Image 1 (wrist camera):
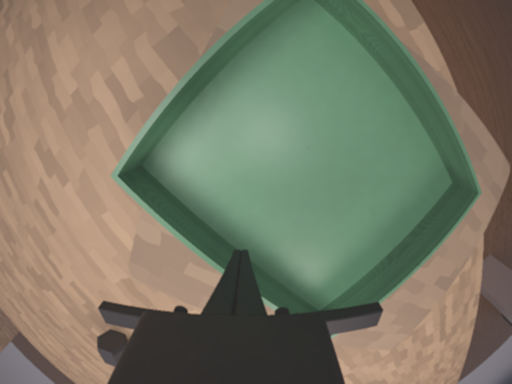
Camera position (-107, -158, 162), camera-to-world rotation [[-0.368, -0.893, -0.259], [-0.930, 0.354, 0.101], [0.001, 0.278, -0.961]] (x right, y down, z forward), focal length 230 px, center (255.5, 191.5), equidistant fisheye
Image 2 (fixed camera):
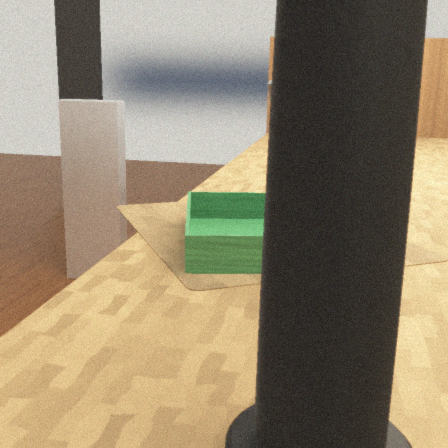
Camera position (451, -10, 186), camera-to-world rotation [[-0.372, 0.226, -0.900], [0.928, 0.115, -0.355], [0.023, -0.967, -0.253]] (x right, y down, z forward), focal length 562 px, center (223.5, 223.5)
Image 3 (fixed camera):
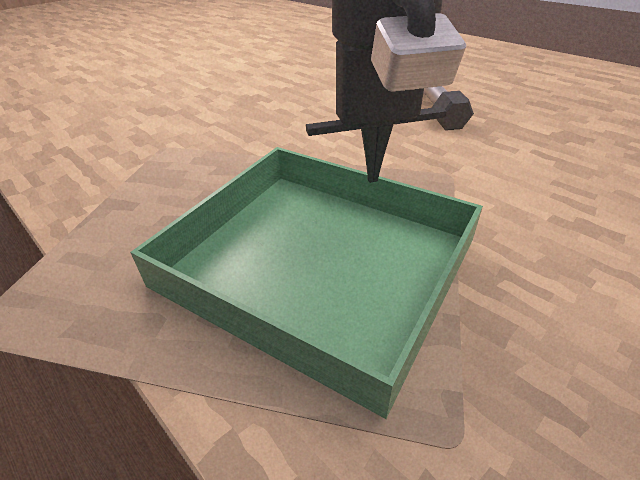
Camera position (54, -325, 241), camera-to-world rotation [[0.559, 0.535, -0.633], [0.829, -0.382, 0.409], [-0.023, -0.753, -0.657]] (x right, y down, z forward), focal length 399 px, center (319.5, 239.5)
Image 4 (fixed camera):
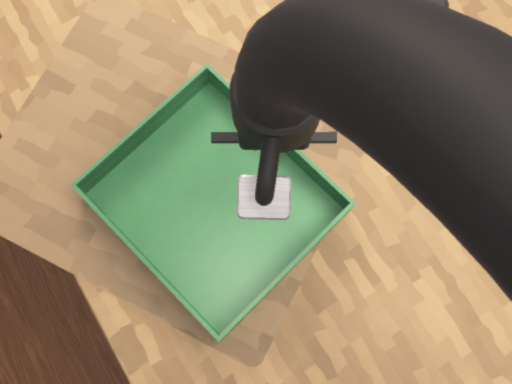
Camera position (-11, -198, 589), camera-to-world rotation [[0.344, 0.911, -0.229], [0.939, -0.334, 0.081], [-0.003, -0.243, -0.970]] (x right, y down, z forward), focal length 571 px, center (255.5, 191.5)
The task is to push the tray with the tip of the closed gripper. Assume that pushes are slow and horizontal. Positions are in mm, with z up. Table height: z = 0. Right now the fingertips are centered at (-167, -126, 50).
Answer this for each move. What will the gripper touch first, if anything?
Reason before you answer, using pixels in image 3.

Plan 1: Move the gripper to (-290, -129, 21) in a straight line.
Path of the gripper's tip: (372, 181) to (297, 155)
Height above the table: 50 mm to 21 mm
After 52 mm, a finger hits the tray at (340, 167).
Answer: The tray
